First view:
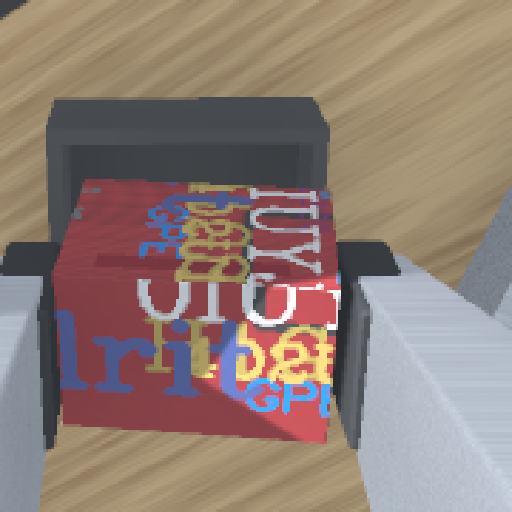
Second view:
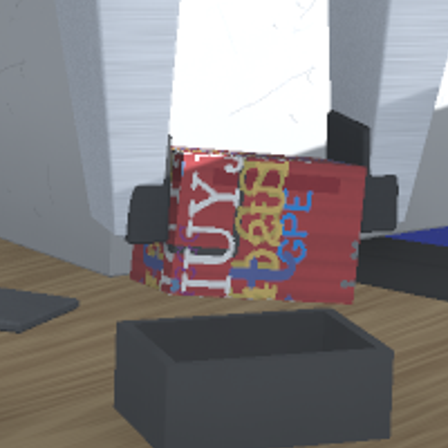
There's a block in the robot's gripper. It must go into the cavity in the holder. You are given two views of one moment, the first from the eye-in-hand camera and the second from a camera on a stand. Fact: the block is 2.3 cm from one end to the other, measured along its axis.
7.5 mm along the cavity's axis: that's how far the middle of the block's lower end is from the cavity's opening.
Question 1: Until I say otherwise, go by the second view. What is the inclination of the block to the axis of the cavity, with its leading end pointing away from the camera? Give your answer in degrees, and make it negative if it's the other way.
-8.7
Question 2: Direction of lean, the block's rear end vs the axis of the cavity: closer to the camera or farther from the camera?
farther
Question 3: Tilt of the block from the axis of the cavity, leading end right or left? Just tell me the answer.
left
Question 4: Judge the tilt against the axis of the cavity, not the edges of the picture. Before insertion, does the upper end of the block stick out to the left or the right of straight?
right
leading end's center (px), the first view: (205, 254)
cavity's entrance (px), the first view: (186, 226)
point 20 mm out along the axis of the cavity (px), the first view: (191, 292)
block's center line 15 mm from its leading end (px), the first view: (197, 320)
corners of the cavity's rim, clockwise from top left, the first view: (61, 144), (313, 143), (303, 303), (67, 303)
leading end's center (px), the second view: (240, 291)
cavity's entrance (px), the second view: (253, 335)
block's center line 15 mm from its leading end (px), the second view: (249, 202)
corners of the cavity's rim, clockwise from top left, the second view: (132, 323), (324, 311), (376, 347), (176, 362)
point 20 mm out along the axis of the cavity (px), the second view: (257, 219)
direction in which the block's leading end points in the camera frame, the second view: [-0.10, 0.99, -0.05]
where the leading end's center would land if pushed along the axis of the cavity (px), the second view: (238, 335)
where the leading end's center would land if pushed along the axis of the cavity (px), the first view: (202, 231)
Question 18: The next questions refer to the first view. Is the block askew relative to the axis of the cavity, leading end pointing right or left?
right
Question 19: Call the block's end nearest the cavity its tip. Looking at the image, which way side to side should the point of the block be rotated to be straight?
Left
